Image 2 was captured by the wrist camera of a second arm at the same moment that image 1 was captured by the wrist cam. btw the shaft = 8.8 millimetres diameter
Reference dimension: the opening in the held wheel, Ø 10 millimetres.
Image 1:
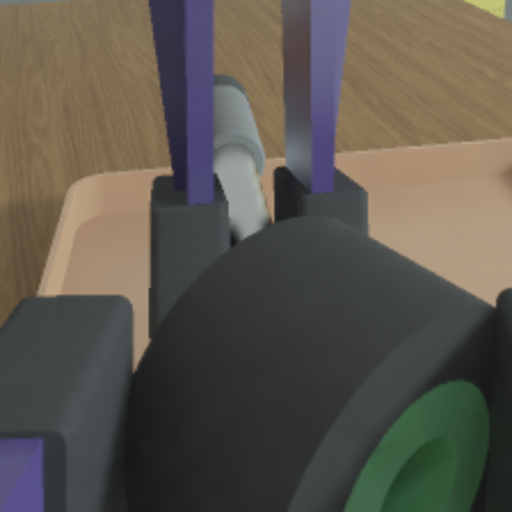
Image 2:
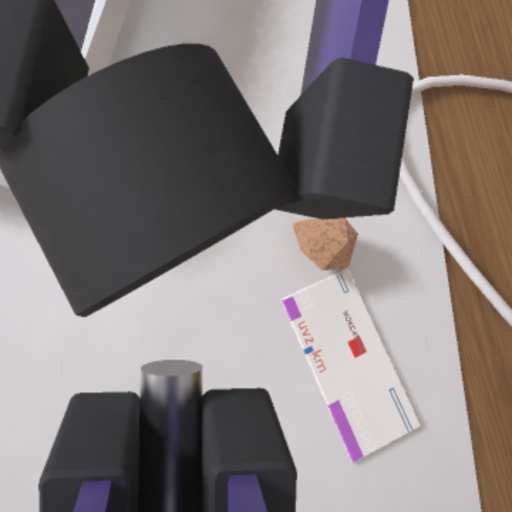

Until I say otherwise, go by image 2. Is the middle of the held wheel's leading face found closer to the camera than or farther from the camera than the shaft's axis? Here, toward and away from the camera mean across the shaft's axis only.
closer

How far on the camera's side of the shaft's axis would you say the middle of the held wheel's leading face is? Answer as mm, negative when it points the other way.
+7

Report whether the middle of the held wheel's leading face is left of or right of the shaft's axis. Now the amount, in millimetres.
right, 3 mm

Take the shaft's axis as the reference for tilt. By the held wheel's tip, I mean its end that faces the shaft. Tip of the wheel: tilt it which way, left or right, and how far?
29° to the left

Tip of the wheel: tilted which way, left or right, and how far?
29° to the right
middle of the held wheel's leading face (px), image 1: [263, 369]
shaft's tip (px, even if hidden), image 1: [268, 338]
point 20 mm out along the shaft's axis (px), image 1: [294, 456]
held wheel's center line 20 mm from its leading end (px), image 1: [404, 486]
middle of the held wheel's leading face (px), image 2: [192, 254]
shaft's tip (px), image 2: [171, 367]
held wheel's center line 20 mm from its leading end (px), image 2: [121, 126]
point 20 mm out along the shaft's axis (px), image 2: [173, 225]
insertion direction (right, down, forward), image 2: [0.00, 0.99, -0.14]
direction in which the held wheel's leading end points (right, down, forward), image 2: [0.49, 0.86, -0.12]
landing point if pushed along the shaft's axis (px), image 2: [192, 381]
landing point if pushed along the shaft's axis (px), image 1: [247, 287]

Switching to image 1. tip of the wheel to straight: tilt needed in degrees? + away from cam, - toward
+8°

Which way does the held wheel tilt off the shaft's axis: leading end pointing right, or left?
left

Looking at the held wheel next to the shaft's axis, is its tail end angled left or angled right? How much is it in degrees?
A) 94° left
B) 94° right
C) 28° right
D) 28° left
C
